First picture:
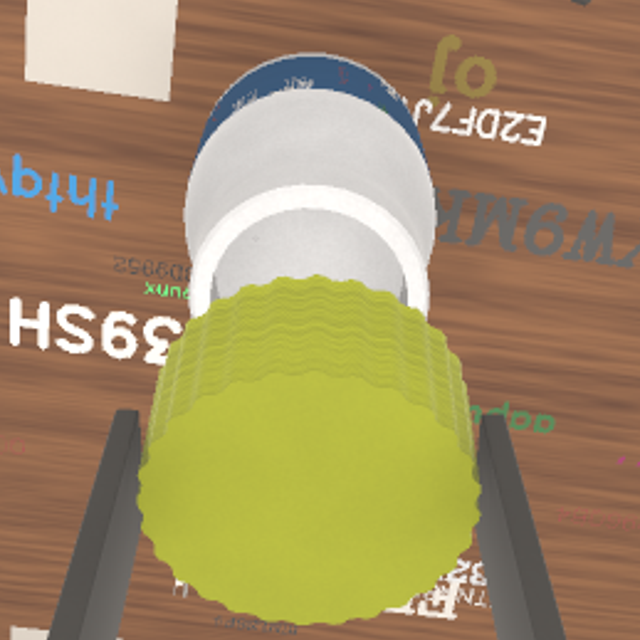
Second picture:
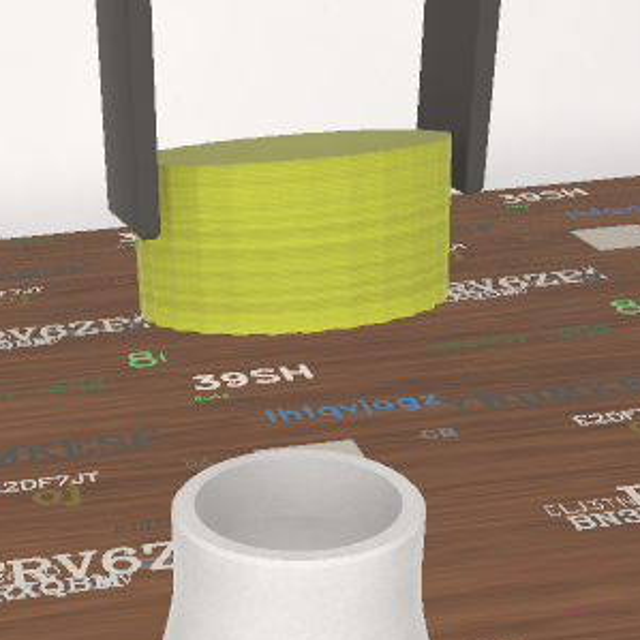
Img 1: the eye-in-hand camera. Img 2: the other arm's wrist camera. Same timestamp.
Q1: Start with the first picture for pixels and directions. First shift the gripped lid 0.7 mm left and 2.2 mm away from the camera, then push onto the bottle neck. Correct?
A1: Not yet. That move goes the wrong way. Swing the gripped lid's rear end 8° toward the camera, pivoting on its leading end. Move the gripped lid 0.7 mm left and 2.2 mm toward the camera. Then slide it straight on.
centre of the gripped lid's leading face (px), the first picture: (311, 407)
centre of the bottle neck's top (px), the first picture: (309, 302)
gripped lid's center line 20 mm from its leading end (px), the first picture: (308, 489)
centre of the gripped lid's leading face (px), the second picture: (291, 301)
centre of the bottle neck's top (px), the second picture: (297, 500)
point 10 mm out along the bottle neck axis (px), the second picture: (298, 450)
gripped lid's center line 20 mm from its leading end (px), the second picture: (288, 175)
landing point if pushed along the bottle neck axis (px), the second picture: (289, 496)
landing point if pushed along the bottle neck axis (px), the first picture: (312, 312)
